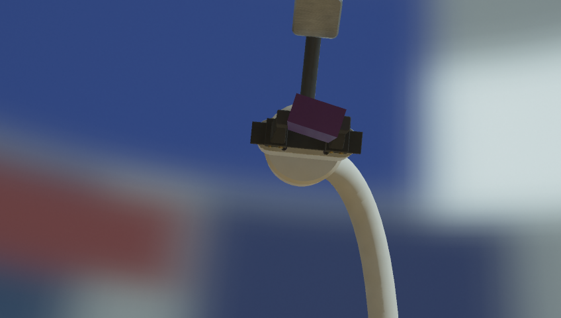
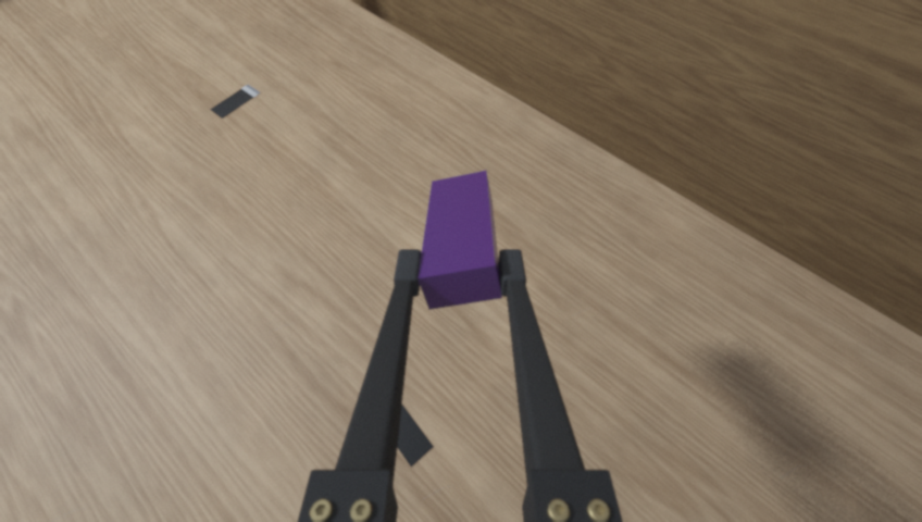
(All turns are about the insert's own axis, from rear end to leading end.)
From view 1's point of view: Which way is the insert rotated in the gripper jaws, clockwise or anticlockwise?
Clockwise
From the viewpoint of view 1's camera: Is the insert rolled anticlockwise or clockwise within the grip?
Clockwise
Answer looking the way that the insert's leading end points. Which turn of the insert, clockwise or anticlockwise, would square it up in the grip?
Clockwise
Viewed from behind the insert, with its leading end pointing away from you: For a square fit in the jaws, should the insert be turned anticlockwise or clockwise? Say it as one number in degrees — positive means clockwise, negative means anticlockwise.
13
